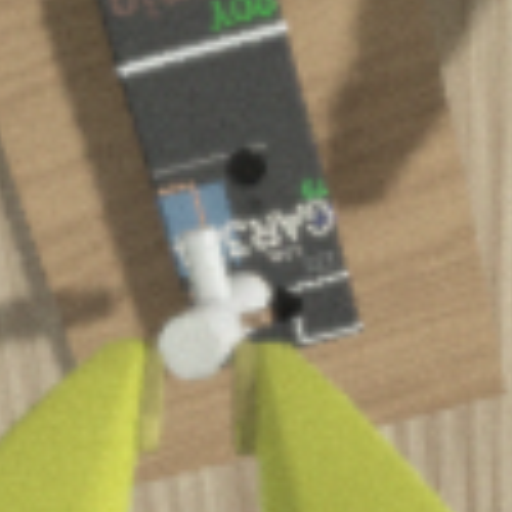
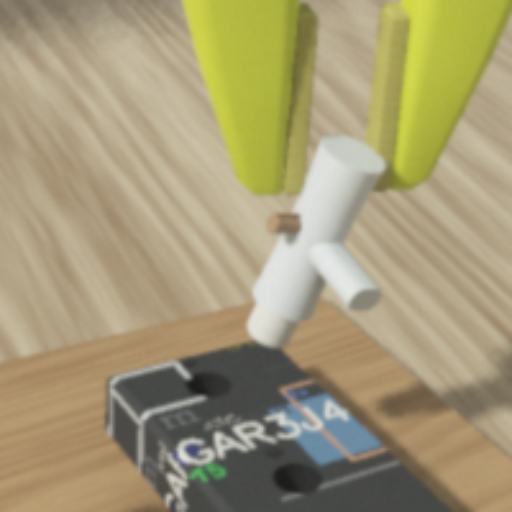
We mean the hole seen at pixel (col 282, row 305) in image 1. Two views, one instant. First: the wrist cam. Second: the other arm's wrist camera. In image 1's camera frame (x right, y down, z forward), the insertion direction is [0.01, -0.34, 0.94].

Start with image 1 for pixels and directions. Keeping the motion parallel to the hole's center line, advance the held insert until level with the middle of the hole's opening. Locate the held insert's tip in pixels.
x=246, y=265

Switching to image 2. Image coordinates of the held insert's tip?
x=268, y=333

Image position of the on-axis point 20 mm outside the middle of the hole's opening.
x=216, y=250

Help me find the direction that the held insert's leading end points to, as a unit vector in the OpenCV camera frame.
[-0.39, 0.78, 0.49]

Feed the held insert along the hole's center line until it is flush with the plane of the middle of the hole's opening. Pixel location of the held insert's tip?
x=262, y=408

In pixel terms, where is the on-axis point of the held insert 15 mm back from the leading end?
x=314, y=236

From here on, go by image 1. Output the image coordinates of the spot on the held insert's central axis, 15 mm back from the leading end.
x=218, y=321

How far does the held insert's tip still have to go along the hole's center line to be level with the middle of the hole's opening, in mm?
11 mm

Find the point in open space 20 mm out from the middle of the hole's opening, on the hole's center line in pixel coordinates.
x=290, y=361

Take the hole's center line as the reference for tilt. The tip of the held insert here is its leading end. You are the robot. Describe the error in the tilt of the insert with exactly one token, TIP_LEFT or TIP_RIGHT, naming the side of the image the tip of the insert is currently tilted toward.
TIP_RIGHT

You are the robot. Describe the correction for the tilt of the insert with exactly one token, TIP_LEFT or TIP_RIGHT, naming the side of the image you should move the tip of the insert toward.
TIP_LEFT

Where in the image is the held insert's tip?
x=248, y=293

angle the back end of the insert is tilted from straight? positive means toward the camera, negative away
+9°

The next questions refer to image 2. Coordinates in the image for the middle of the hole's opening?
x=208, y=384

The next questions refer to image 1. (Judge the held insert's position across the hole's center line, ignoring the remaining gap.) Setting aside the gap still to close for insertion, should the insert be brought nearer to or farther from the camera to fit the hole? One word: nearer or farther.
farther

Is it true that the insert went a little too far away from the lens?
No

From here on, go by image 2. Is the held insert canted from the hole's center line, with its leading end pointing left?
yes

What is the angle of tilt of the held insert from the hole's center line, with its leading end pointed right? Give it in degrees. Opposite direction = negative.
-18
